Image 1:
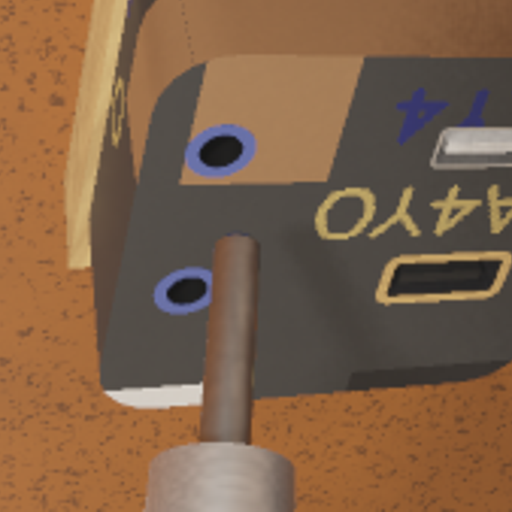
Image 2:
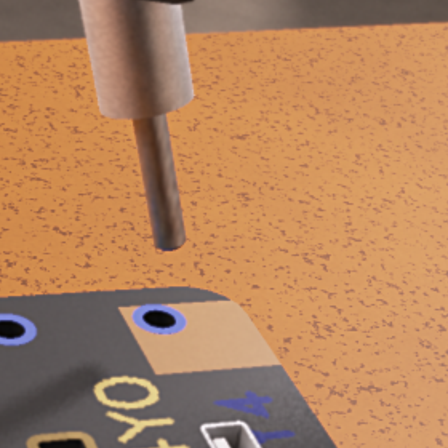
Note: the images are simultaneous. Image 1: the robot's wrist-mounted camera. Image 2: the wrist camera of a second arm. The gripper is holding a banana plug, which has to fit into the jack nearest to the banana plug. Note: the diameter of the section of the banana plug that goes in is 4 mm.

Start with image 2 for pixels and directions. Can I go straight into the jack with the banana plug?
Not yet. Tilt the banana plug's rear end 17° to the right and 4° nearer to the camera, pivoting on its tip. Then slide it straight in.
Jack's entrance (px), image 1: (221, 151)
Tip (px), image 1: (238, 240)
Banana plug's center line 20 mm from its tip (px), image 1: (220, 500)
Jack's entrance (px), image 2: (159, 319)
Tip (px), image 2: (171, 246)
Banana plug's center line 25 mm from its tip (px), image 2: (136, 41)
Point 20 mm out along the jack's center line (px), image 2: (182, 173)
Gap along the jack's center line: 10.3 mm
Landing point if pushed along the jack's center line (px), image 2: (159, 318)
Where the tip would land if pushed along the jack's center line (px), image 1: (219, 150)

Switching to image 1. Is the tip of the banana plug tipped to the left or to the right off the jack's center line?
Right
